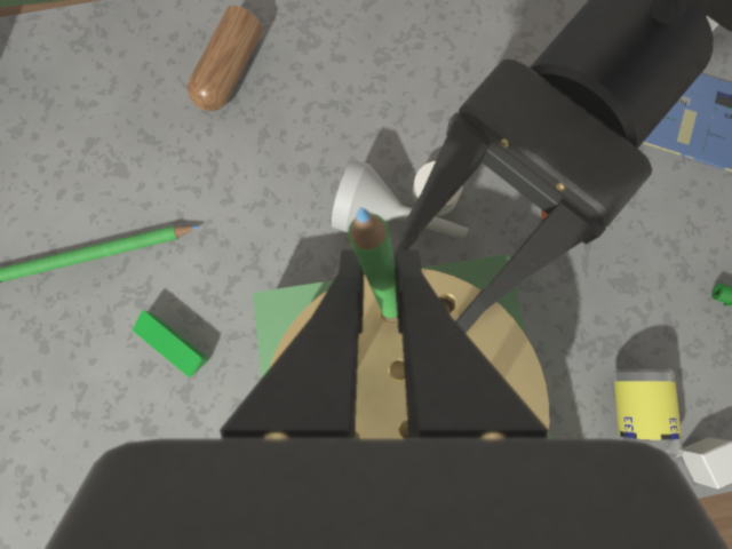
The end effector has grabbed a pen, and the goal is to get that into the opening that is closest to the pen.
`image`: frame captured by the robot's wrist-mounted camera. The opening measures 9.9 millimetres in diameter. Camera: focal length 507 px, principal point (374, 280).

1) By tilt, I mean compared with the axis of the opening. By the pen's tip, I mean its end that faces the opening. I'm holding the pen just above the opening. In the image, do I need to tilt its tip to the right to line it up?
No
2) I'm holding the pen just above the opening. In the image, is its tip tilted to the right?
Yes
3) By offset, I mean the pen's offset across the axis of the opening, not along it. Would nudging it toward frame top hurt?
No
